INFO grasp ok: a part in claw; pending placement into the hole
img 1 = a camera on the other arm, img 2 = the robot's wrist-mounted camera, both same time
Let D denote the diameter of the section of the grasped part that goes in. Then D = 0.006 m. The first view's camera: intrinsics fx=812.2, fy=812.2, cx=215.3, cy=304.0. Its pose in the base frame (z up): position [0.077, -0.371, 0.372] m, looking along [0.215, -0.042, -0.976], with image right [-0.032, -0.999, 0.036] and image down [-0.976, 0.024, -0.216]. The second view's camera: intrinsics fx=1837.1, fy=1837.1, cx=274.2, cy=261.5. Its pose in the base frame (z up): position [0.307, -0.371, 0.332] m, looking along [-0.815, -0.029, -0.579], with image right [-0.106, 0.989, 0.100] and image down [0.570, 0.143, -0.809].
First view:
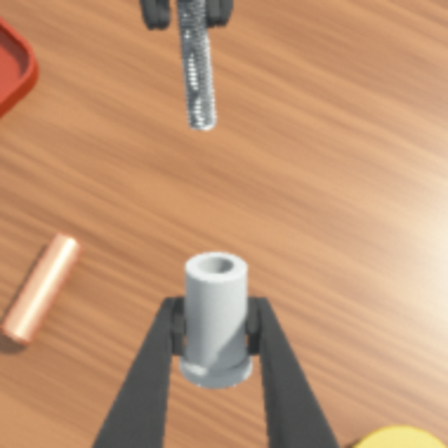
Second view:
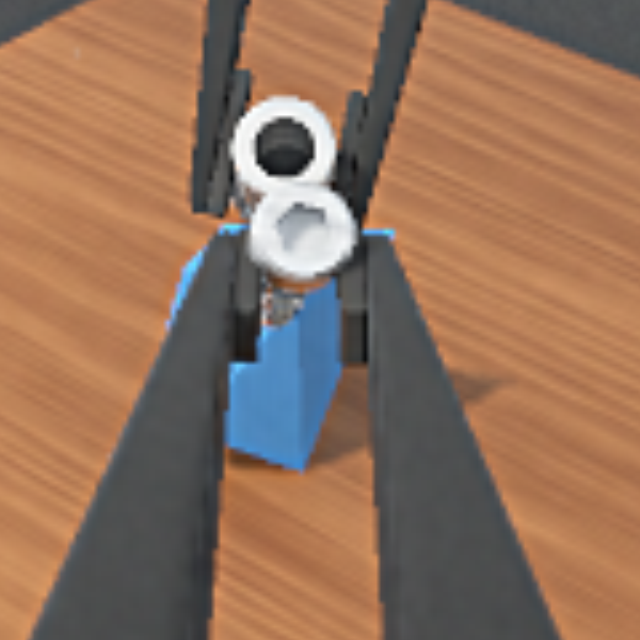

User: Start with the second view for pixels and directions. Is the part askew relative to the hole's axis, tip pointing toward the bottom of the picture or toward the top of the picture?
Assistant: down
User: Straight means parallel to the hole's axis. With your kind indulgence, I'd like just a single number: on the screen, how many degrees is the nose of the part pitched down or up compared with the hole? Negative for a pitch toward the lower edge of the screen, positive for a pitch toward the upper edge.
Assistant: -5.9°
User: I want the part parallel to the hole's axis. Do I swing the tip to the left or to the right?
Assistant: right
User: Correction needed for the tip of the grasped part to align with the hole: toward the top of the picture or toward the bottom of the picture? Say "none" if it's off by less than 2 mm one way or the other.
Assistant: up
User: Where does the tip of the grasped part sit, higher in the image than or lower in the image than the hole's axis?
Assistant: lower
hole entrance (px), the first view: (215, 265)
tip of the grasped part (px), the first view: (202, 124)
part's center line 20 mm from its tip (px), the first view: (192, 28)
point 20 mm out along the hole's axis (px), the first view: (215, 169)
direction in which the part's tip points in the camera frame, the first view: [0.08, 0.80, 0.59]
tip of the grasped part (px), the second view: (271, 302)
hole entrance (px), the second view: (284, 148)
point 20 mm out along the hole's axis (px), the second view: (283, 115)
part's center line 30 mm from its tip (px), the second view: (300, 238)
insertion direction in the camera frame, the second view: [0.01, 0.12, 0.99]
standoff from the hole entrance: 22.3 mm
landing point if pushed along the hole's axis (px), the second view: (274, 320)
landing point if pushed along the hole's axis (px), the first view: (202, 223)
